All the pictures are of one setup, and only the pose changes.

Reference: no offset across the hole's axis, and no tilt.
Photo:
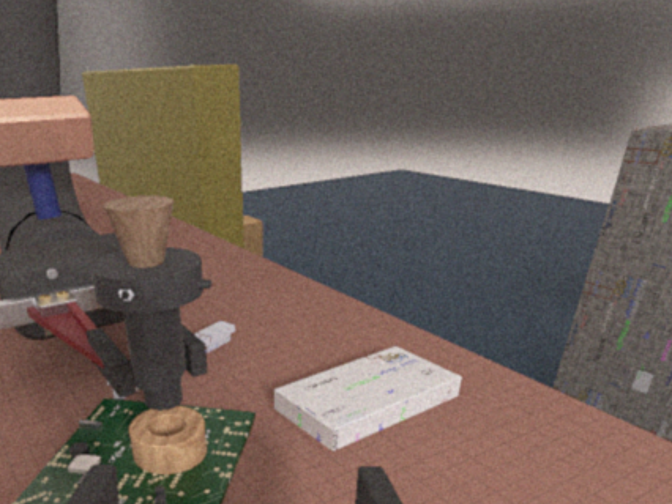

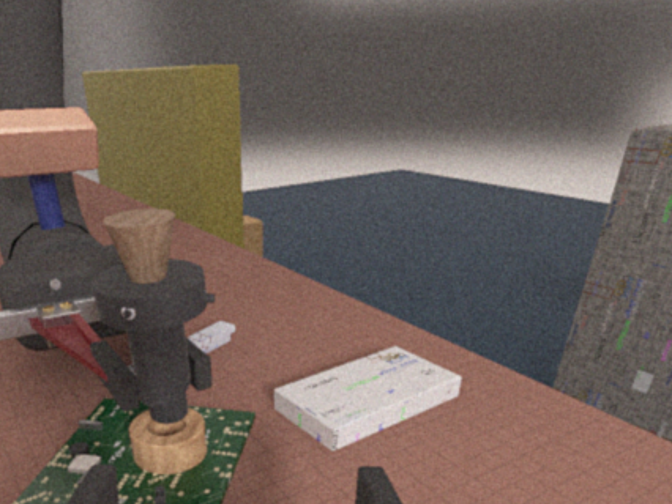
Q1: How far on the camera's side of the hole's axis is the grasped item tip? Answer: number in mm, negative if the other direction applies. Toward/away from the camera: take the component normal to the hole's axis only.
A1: 5

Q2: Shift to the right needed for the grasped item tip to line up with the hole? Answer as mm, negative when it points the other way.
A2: -2

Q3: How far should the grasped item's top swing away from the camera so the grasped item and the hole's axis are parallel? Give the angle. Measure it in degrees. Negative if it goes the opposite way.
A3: 2

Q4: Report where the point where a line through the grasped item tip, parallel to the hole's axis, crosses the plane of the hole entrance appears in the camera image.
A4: (171, 430)

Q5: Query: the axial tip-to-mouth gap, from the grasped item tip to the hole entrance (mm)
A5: 8 mm

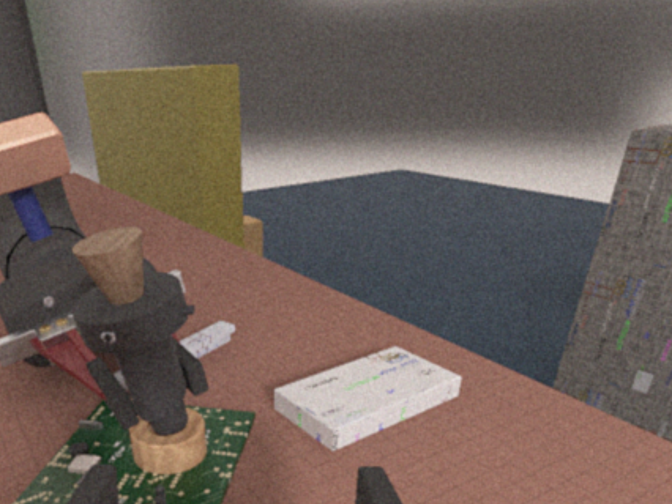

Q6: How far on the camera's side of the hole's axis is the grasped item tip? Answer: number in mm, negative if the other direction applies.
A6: 5

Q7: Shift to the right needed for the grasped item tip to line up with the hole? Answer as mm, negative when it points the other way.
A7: -2

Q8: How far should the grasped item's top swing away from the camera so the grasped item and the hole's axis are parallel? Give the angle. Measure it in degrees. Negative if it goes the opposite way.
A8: 3

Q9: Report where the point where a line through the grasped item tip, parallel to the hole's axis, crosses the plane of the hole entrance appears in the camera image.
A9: (171, 430)

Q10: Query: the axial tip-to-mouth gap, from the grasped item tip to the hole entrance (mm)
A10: 3 mm

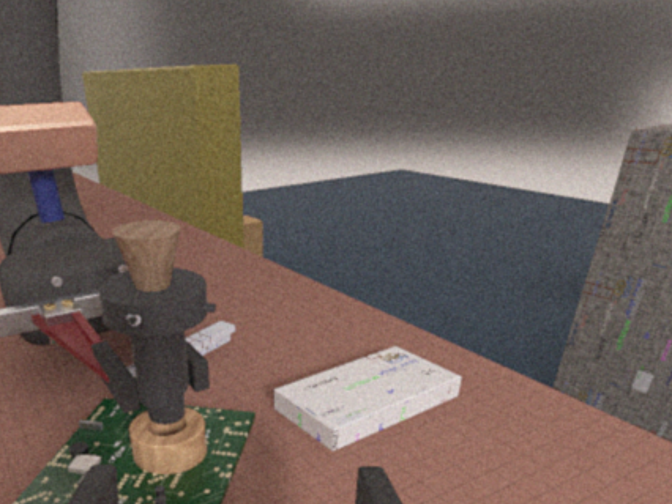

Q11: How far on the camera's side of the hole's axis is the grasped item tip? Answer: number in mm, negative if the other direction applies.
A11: -4

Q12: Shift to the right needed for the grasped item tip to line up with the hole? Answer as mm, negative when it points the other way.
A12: -1

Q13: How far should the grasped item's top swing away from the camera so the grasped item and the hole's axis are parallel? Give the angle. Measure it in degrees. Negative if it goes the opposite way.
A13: 2

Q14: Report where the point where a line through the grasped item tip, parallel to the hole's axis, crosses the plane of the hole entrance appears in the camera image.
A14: (167, 419)

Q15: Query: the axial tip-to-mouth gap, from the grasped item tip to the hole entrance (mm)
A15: 3 mm

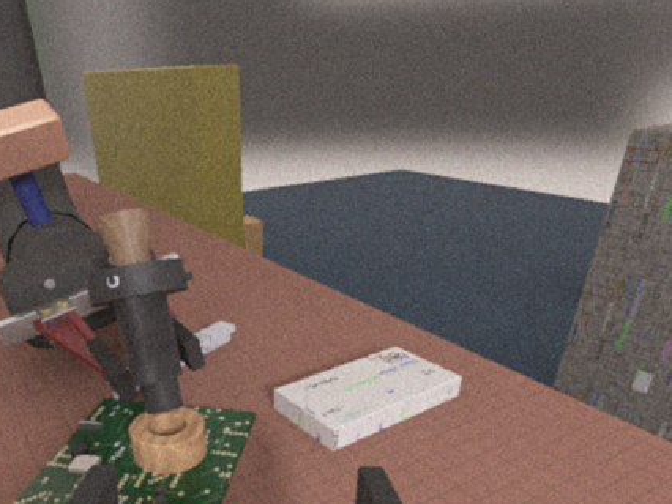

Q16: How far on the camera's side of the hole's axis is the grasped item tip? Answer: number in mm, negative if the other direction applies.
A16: 0

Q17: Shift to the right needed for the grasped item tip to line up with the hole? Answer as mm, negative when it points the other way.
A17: 0

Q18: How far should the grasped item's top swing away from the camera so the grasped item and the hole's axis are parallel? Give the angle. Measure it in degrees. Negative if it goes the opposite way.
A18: -23

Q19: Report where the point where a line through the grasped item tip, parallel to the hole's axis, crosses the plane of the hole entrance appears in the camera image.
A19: (167, 424)

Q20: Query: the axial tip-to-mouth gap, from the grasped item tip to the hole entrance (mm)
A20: 7 mm

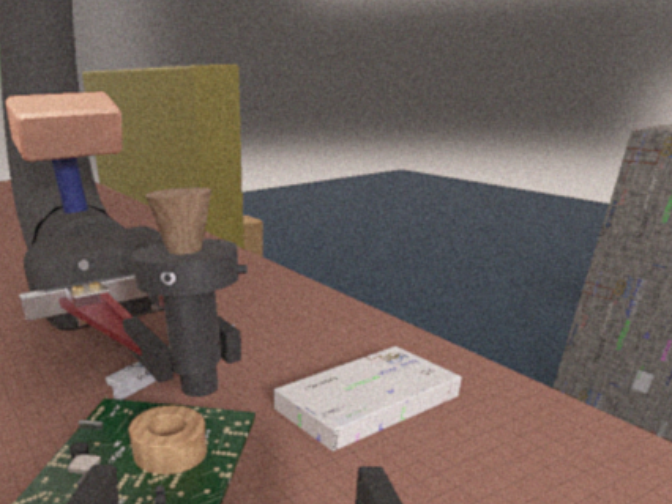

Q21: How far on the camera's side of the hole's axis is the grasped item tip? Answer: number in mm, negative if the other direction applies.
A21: -5

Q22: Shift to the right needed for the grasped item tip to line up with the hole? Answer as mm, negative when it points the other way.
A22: -15

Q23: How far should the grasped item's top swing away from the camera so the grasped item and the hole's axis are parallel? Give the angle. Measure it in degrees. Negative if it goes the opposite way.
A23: -3

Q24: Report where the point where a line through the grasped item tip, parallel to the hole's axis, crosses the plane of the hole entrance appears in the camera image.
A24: (202, 414)

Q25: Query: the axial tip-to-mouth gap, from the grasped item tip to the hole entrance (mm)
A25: 12 mm

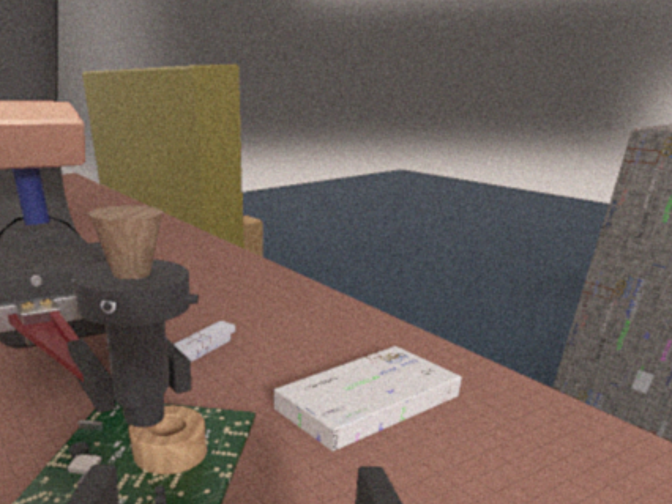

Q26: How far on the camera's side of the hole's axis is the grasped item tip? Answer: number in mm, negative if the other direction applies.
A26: 9

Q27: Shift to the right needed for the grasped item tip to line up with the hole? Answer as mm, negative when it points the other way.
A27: 8

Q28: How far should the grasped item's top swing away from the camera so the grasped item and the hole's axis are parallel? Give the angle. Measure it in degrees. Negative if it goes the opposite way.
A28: -1

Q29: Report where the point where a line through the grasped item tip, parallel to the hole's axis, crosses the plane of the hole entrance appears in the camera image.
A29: (148, 439)

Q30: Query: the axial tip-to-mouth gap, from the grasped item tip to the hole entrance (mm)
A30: 10 mm

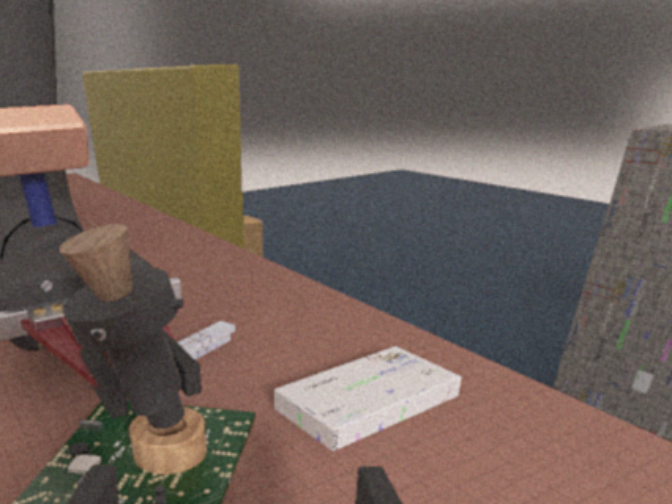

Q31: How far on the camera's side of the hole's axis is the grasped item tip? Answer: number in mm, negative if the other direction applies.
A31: 2

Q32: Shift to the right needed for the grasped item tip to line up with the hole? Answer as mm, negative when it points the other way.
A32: -1

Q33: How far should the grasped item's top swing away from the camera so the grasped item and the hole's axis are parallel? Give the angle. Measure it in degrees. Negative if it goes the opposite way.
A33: 3

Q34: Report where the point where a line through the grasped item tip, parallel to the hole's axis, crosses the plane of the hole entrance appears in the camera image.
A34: (168, 426)

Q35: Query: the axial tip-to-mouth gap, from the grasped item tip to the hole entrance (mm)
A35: 4 mm
